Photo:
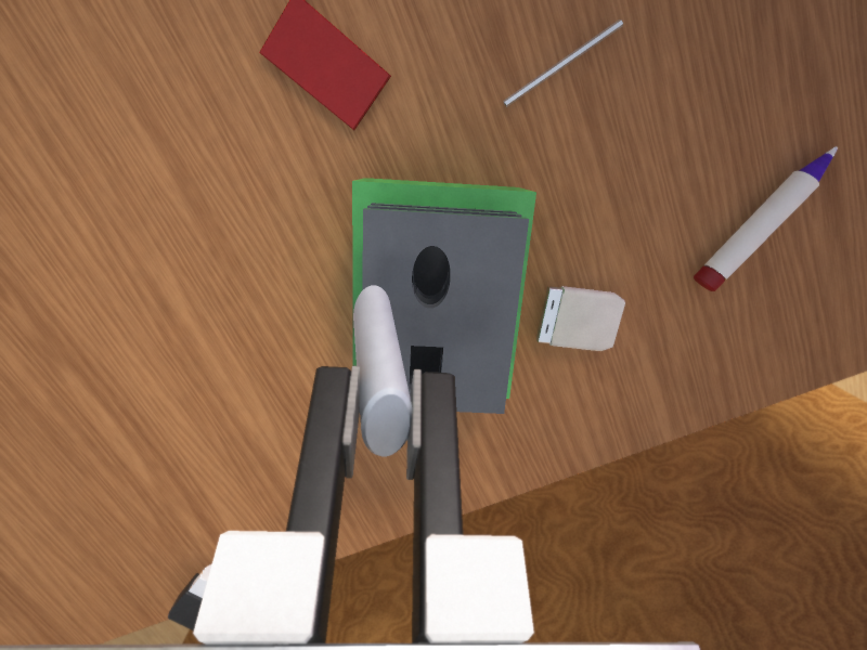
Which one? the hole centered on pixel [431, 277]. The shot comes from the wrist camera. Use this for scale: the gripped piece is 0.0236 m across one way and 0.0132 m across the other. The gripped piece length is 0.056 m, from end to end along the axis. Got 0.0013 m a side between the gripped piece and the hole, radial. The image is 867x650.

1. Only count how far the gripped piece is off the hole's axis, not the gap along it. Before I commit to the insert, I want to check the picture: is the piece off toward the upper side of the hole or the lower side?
It's off toward the lower side in the picture.
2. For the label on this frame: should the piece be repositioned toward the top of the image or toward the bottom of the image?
Top
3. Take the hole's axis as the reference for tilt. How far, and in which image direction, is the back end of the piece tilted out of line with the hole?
10° to the right
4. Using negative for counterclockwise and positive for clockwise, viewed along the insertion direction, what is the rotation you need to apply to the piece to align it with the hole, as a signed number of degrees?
-2°
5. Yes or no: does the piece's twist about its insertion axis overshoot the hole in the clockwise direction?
Yes
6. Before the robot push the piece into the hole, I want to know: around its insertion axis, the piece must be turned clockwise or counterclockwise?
Counterclockwise
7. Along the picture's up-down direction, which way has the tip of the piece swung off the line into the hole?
Upward
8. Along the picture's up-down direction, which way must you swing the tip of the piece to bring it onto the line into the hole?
Downward
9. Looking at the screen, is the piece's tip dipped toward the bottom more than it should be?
No
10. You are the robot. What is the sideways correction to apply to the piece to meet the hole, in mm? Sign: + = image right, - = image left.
+21 mm
